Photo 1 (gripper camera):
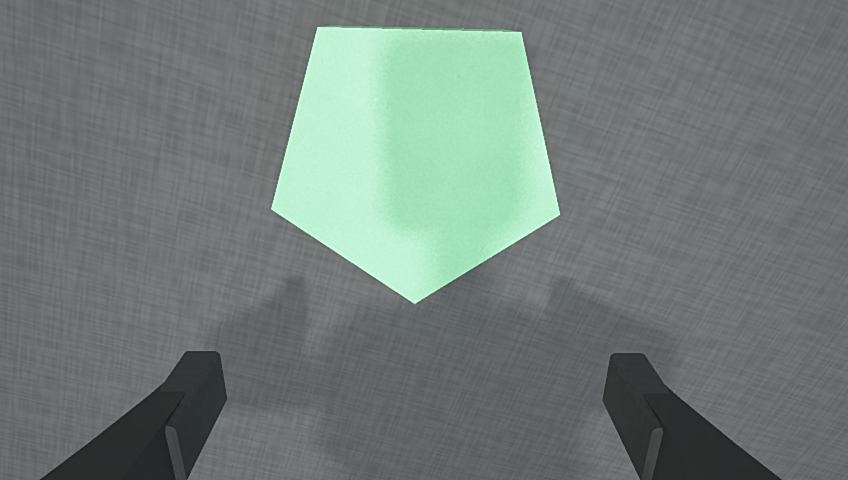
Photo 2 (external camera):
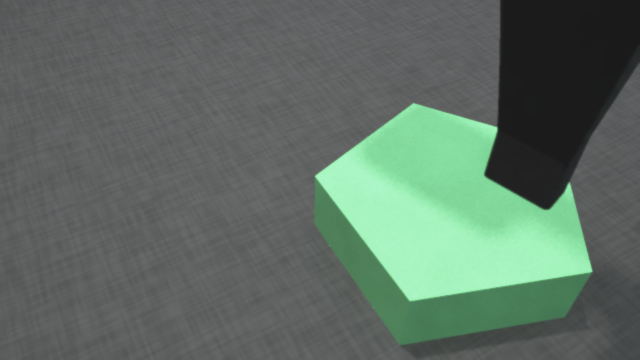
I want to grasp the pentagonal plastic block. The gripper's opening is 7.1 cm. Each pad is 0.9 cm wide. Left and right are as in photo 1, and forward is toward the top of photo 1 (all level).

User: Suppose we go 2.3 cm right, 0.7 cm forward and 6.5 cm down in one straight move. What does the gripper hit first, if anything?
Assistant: The pentagonal plastic block
